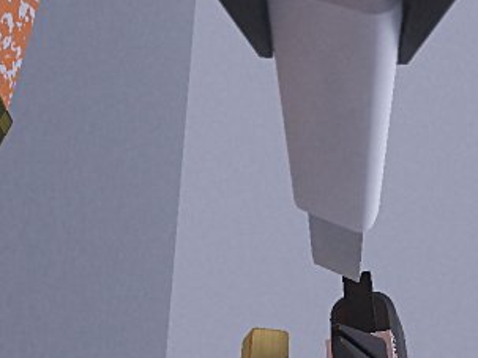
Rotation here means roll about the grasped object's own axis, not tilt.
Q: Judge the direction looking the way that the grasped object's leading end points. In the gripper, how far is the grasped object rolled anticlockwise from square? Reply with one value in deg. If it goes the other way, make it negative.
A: -20
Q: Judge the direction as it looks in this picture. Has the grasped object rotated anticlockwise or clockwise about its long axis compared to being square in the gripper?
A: clockwise
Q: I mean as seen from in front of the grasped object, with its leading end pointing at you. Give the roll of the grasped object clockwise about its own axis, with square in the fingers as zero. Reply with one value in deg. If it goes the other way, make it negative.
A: -20
